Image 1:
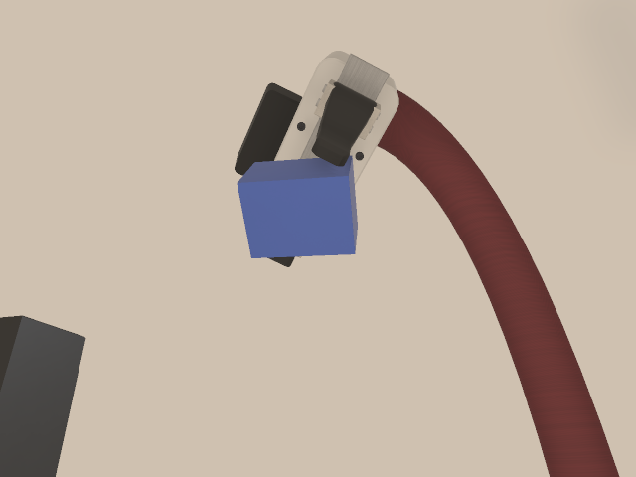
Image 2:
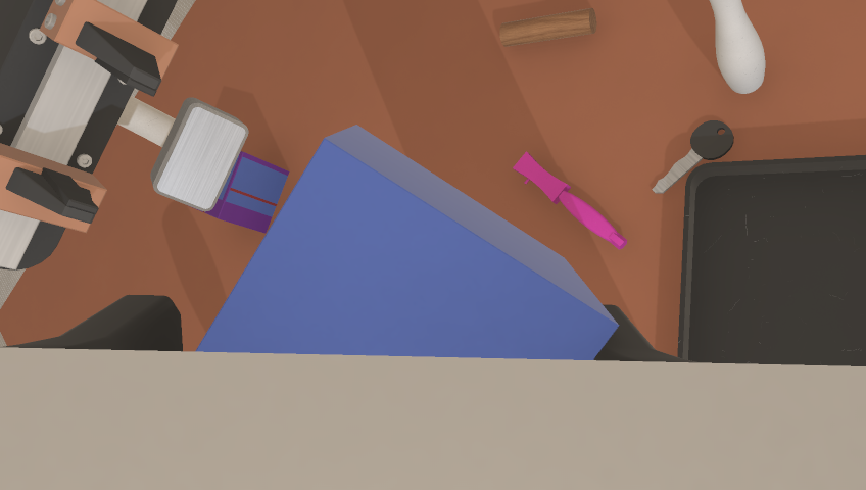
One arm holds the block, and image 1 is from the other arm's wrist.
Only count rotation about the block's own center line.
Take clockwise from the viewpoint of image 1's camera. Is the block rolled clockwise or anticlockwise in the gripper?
anticlockwise

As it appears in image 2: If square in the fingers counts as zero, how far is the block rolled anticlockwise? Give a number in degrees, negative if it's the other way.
-32

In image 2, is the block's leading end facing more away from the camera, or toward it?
away
